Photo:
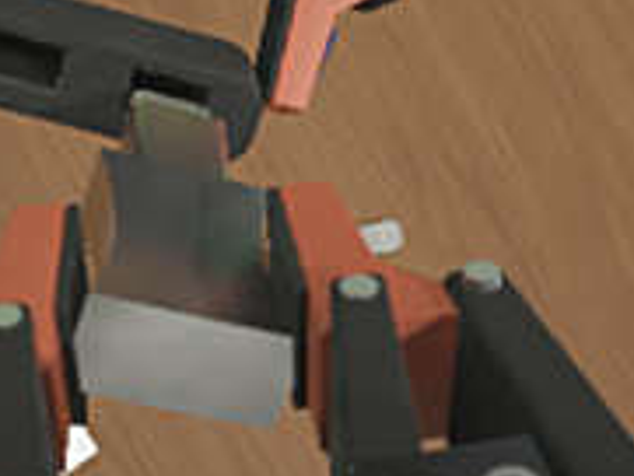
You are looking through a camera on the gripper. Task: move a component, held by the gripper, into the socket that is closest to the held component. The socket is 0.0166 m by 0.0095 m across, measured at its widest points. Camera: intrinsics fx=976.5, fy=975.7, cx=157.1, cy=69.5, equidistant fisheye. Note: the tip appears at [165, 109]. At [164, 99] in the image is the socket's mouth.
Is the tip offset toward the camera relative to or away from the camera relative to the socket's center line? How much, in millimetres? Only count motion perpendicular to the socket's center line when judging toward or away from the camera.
1.1 mm toward
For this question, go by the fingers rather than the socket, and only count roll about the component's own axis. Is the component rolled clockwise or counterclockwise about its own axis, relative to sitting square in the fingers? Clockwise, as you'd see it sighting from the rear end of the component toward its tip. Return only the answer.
Clockwise
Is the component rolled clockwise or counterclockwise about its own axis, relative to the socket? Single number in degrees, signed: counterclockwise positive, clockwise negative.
0
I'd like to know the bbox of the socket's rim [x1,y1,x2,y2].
[121, 69, 208, 128]
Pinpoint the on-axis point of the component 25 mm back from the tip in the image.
[169, 162]
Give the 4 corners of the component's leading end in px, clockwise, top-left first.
[145, 91], [193, 103], [185, 127], [138, 115]
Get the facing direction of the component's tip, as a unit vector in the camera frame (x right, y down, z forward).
[-0.02, -0.35, 0.94]
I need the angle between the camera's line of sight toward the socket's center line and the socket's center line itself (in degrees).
22
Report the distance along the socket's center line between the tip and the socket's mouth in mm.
8.3 mm
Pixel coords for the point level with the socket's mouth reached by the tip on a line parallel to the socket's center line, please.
[164, 94]
